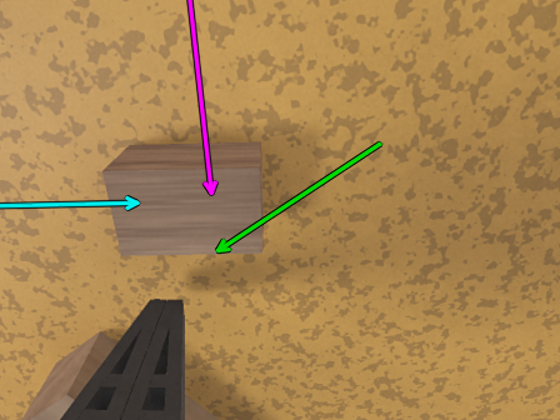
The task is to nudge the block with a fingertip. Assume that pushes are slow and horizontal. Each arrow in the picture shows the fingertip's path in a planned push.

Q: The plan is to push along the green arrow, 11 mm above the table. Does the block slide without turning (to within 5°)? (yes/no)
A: no
